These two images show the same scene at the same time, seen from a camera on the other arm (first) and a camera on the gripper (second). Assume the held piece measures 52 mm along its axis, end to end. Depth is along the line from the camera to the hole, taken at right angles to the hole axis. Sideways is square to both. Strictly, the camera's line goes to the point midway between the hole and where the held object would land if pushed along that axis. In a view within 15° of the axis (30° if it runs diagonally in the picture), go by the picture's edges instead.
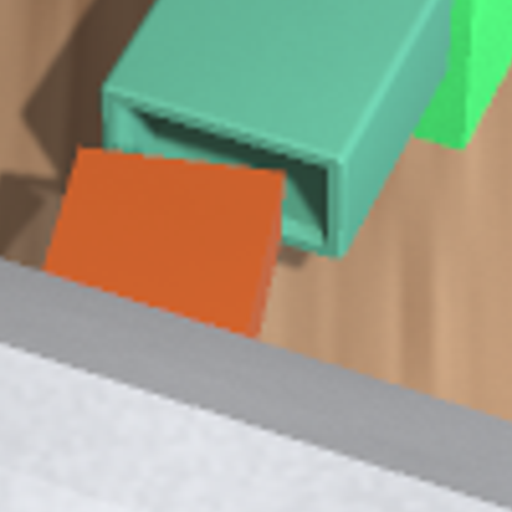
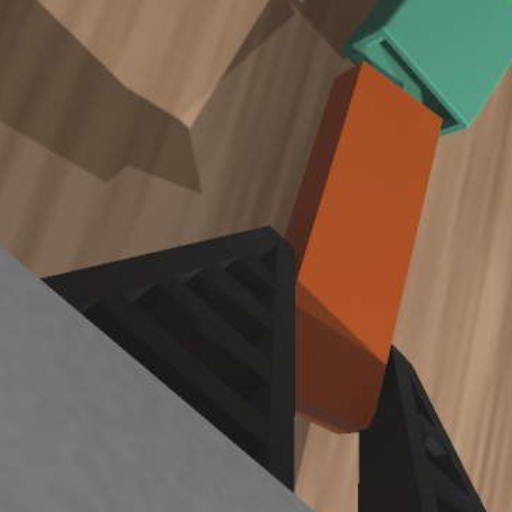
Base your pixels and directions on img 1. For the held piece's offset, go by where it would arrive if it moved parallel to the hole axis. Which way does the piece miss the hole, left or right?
left
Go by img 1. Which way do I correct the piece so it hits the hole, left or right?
right
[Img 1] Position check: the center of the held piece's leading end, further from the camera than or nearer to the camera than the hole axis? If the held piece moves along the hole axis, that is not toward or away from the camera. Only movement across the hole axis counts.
Nearer
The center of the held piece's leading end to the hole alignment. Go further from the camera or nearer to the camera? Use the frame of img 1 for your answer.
Further
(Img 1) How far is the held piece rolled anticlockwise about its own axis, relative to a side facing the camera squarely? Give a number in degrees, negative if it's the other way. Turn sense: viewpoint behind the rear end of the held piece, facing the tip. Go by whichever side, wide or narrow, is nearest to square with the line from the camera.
10
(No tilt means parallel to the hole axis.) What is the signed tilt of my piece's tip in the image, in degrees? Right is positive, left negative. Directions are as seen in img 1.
-10°
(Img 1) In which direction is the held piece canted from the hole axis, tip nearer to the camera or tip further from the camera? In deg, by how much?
Further, 14°
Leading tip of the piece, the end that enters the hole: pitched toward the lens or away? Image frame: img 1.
Away
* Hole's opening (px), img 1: x=221, y=175
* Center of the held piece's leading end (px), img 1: x=180, y=195
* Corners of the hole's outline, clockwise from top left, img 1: x=125, y=114, x=317, y=173, x=315, y=236, x=128, y=178
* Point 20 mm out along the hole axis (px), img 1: x=124, y=339
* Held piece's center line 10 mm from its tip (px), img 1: x=161, y=268
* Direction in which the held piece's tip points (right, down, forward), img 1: [0.14, -0.73, 0.67]
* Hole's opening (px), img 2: x=403, y=88
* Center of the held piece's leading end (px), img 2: x=389, y=98
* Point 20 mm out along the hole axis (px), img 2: x=341, y=174
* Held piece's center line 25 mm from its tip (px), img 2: x=352, y=232
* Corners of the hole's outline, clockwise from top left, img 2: x=356, y=56, x=383, y=42, x=451, y=121, x=423, y=130
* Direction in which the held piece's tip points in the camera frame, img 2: [0.25, -0.84, 0.49]
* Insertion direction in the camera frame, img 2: [0.52, -0.72, 0.45]
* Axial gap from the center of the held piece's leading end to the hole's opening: 4.9 mm
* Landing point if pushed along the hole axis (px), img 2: x=403, y=78
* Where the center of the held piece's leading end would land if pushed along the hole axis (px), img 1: x=203, y=156
